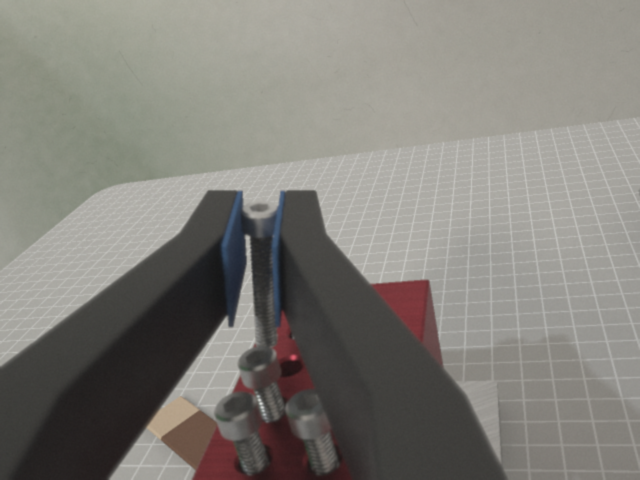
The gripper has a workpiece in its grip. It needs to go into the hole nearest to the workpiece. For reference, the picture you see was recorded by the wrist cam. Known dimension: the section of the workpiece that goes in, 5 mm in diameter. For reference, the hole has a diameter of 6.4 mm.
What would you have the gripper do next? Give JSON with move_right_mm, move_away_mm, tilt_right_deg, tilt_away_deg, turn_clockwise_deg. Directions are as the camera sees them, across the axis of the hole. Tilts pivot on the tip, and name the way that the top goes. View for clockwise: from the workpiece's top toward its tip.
{"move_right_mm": 3.1, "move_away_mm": -4.0, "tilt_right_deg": -12, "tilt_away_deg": 3, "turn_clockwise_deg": 0}
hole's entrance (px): [288, 366]
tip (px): [266, 343]
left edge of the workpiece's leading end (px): [255, 344]
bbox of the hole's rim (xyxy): [274, 357, 302, 375]
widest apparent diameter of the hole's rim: 29 px
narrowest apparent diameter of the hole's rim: 17 px
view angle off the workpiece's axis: 54 deg
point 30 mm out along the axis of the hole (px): [253, 247]
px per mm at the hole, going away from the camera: 2.7
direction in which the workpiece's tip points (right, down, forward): [0.00, 0.89, 0.46]
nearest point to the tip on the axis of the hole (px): [283, 348]
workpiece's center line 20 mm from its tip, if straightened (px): [242, 265]
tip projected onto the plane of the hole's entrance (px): [271, 360]
